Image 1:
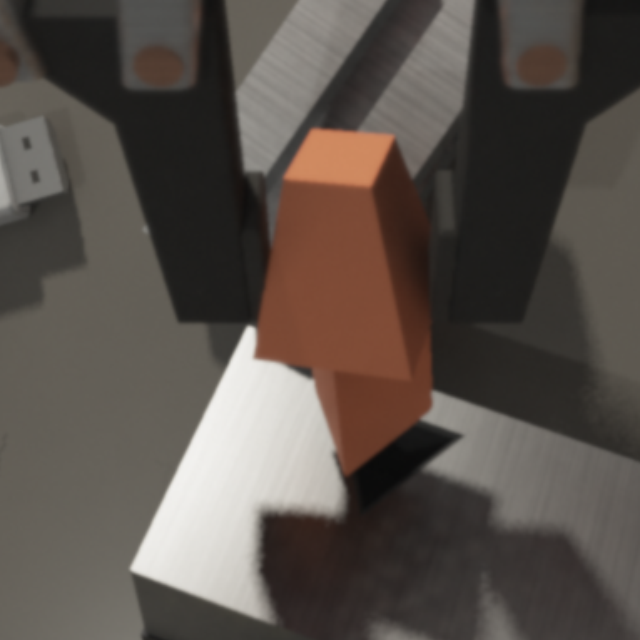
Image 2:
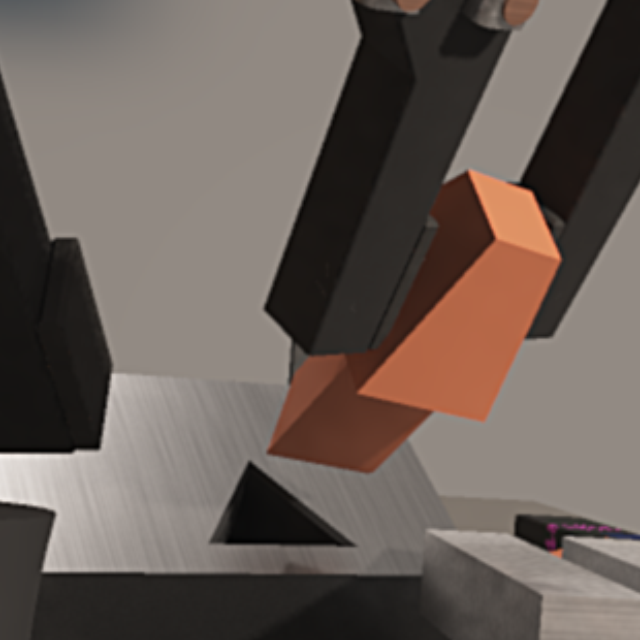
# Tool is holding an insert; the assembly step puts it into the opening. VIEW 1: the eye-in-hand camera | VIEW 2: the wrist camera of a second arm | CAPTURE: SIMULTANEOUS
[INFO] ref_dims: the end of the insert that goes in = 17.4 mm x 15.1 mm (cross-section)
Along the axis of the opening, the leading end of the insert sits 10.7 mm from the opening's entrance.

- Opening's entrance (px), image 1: (387, 445)
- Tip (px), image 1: (364, 426)
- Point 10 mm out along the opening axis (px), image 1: (394, 414)
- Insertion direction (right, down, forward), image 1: [-0.07, 0.54, 0.84]
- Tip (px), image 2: (309, 435)
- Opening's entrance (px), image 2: (272, 515)
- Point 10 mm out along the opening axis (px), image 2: (292, 456)
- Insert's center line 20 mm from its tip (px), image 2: (396, 341)
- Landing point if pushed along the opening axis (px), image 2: (287, 498)
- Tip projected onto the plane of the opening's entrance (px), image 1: (357, 460)

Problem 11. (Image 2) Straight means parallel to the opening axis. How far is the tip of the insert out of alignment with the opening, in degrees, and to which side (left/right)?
19 degrees, left

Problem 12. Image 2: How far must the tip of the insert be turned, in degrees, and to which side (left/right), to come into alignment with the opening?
19 degrees, right

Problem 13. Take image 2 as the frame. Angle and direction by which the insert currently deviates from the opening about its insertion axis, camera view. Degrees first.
4° counterclockwise

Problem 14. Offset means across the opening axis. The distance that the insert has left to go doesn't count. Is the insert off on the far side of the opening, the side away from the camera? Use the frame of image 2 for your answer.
Yes

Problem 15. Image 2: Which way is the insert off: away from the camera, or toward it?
away

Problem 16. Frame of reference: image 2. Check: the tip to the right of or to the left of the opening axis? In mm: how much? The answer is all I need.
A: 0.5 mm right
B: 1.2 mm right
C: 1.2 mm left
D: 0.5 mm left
B

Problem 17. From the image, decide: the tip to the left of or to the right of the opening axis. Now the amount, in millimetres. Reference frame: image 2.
1.2 mm right

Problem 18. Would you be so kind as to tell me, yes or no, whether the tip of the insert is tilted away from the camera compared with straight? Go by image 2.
Yes

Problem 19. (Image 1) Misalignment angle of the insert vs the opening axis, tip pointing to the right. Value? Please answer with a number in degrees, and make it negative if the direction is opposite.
12
